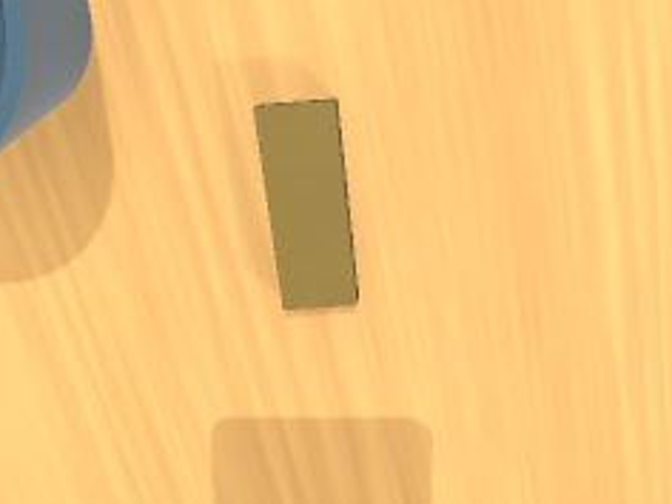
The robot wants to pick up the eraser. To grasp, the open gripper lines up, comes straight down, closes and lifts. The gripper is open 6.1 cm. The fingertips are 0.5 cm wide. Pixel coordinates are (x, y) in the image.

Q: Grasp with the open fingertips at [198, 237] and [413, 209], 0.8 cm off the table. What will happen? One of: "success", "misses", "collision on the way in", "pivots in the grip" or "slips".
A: success
